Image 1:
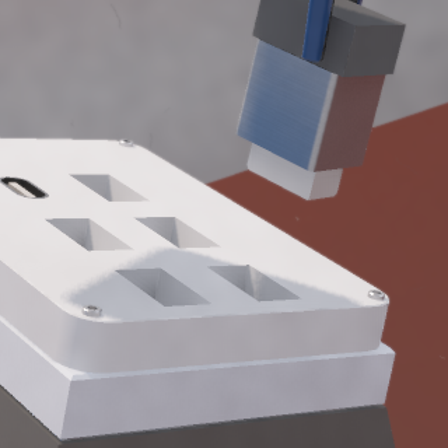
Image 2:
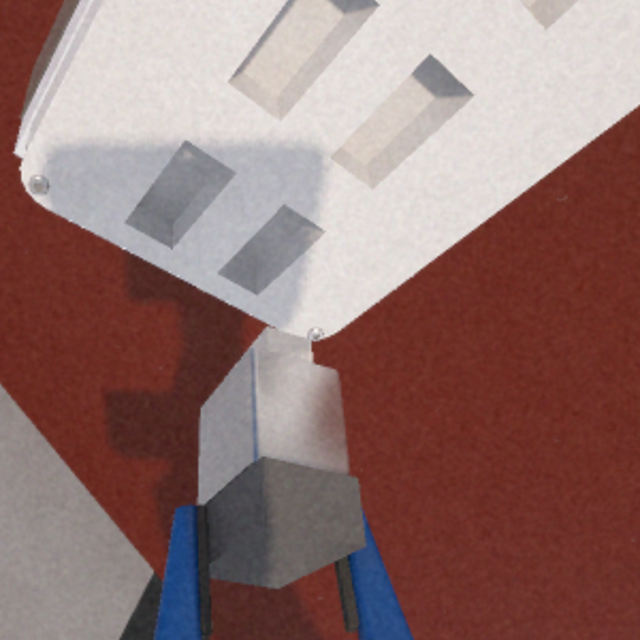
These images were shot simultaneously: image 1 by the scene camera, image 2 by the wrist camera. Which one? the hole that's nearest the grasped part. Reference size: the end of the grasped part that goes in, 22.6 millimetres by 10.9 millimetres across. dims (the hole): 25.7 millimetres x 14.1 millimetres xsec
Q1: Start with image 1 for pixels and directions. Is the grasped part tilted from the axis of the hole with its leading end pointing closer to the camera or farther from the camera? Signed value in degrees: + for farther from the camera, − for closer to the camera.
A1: 3
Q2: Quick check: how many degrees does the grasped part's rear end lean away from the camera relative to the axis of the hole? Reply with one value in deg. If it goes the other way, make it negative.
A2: -3
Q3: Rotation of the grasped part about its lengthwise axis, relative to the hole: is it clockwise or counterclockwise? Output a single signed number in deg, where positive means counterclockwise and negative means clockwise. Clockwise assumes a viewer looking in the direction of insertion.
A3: 13
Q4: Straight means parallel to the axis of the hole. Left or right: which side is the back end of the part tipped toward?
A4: Right
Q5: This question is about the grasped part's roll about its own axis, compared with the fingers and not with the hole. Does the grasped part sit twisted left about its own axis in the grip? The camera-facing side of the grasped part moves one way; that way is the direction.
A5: yes
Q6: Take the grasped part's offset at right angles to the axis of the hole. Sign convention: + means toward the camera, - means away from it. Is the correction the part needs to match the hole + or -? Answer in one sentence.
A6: The correction is -.
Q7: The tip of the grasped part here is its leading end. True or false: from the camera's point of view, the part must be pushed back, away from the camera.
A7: True
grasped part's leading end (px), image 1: (290, 182)
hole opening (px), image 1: (253, 282)
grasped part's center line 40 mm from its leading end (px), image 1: (326, 37)
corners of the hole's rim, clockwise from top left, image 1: (206, 266), (249, 264), (302, 299), (258, 301)
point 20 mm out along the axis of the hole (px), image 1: (267, 211)
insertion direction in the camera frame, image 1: [-0.21, 0.96, 0.20]
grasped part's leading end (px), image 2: (264, 359)
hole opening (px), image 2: (269, 253)
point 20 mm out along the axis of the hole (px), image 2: (276, 310)
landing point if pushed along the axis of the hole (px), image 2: (255, 270)
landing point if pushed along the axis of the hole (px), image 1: (269, 291)
